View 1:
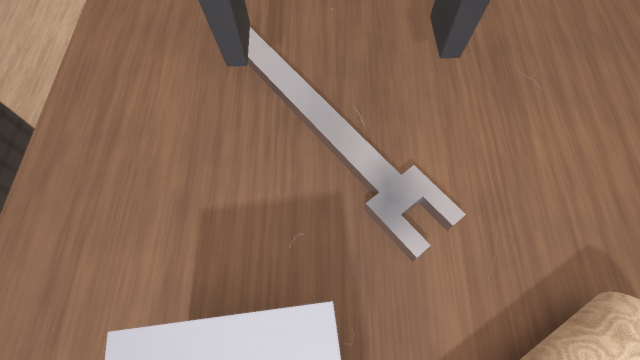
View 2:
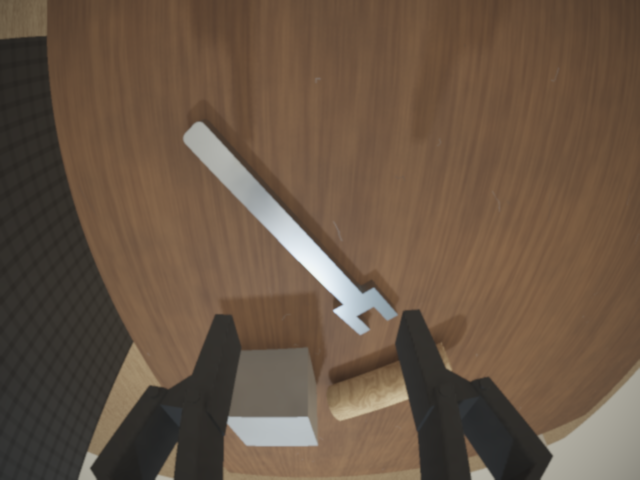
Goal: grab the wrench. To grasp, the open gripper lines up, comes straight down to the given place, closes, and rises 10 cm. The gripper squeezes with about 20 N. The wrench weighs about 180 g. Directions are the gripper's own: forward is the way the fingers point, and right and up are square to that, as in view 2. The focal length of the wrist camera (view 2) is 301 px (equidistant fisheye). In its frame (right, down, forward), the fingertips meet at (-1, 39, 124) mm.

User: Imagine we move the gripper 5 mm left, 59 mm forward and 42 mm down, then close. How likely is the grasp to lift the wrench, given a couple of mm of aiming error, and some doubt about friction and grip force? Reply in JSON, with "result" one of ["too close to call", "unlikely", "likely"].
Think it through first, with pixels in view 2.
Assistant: Open fingertips: (258, 306) and (362, 304)
Their height above the table: 6 mm
Way in: a finger hits the wrench at (365, 294).
Answer: {"result": "unlikely"}

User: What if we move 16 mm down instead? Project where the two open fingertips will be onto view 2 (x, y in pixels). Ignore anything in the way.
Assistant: (244, 354) and (392, 351)

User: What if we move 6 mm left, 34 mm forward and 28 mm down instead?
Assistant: (247, 319) and (368, 317)

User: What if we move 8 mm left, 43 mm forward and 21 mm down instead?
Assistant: (243, 299) and (363, 297)

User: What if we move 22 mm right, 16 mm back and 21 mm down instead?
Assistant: (290, 389) and (442, 377)

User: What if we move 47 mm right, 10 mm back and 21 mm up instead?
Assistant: (350, 313) and (514, 299)

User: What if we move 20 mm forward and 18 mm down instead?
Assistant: (250, 327) and (385, 323)

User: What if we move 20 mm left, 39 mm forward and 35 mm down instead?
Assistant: (227, 321) and (342, 321)
